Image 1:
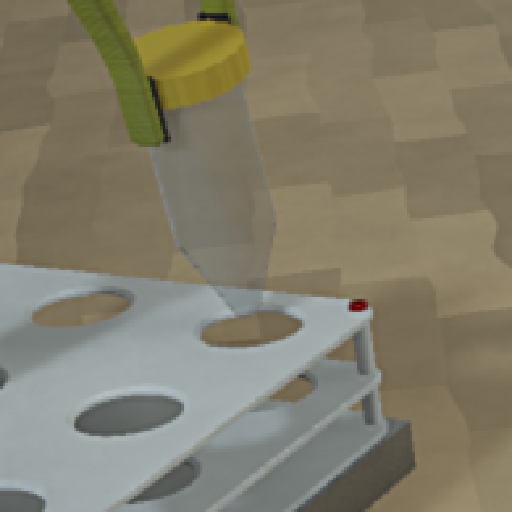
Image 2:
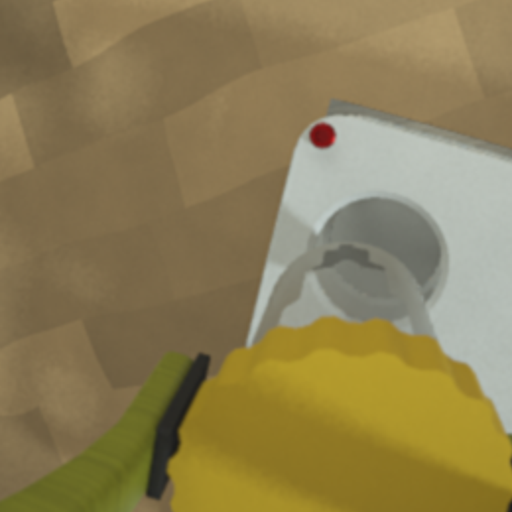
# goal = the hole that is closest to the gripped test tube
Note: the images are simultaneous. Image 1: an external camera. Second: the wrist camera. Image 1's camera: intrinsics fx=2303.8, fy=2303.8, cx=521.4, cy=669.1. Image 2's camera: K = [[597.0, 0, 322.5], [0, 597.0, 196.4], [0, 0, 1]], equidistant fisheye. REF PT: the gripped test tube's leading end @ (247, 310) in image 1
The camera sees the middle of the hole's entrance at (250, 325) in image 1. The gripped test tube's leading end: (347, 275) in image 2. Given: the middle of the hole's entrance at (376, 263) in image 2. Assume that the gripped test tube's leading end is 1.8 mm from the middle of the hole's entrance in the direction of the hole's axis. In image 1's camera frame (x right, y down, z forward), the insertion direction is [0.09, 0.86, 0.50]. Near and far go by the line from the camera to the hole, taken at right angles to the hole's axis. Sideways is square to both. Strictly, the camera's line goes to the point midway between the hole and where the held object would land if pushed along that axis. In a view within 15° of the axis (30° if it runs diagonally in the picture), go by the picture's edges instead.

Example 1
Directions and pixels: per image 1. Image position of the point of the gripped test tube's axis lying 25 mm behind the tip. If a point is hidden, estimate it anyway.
(225, 230)

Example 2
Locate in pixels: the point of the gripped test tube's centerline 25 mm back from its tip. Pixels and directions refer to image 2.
(346, 317)

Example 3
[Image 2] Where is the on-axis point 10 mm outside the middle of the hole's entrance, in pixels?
(370, 274)

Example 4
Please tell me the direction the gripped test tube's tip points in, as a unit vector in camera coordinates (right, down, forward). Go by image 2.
[0.04, -0.17, 0.98]

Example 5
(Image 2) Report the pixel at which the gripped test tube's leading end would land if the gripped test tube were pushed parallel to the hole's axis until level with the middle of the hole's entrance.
(348, 273)

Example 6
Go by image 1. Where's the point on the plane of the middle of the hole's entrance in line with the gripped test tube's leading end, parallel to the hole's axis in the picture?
(248, 317)

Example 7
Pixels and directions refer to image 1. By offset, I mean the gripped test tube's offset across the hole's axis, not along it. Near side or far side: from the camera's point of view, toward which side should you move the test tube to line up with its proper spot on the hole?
Near side

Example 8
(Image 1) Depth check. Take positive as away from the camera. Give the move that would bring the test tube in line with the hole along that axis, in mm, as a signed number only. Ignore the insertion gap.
-7

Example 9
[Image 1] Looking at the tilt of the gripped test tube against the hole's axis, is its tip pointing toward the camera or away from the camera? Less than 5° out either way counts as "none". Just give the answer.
Away

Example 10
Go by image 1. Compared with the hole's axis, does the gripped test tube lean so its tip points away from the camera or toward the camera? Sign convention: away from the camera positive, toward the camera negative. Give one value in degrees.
8
